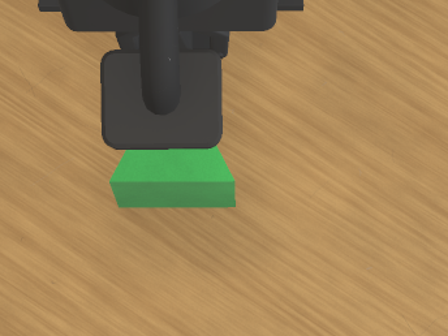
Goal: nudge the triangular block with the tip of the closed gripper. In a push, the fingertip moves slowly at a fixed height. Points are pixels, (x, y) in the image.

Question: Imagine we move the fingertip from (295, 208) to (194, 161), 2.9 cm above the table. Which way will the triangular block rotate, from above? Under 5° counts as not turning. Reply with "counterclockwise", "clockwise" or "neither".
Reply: clockwise
